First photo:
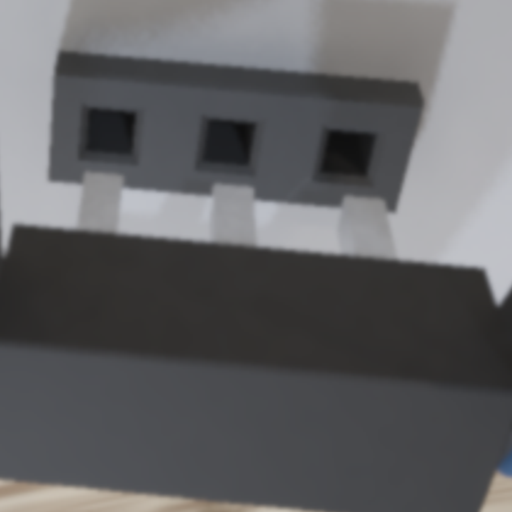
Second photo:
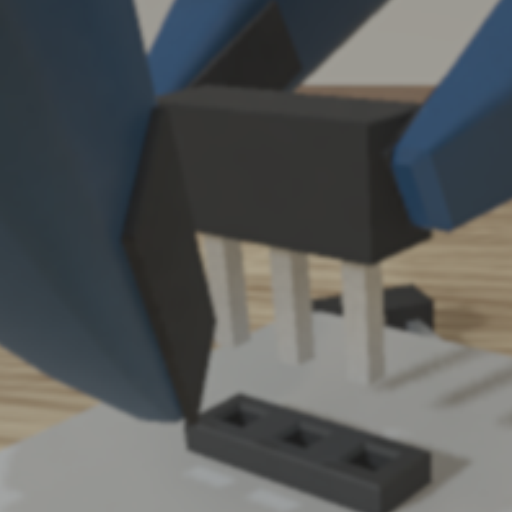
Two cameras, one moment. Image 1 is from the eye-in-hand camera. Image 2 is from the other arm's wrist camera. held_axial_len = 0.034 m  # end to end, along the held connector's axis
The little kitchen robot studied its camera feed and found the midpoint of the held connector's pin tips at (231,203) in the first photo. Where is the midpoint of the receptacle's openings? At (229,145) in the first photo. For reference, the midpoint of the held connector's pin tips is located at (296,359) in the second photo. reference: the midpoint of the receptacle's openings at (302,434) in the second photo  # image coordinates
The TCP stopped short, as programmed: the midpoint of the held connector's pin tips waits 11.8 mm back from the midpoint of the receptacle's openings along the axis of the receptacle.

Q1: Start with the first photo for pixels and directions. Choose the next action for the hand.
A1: It's lined up and straight, so slide it straight in.
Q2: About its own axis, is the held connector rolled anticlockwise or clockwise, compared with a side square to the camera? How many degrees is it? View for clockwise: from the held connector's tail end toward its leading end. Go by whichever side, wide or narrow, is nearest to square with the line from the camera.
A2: Clockwise, 10°
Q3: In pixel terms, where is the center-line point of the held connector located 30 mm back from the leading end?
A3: (238,401)
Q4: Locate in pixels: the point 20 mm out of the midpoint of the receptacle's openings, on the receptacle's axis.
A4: (233,249)
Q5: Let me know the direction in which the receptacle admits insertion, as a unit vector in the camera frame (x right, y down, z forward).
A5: [0.09, -0.63, 0.77]
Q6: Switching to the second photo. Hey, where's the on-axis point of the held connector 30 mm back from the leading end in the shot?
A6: (280,138)
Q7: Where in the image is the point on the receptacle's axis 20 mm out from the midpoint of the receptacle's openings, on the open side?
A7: (292,303)
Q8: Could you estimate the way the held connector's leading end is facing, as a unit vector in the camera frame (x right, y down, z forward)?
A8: [0.04, 0.89, 0.46]
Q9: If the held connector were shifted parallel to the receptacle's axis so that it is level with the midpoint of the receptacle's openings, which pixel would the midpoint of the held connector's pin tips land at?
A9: (302,434)
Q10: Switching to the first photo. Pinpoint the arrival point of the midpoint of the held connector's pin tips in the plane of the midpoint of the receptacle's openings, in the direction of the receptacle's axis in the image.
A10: (228,145)
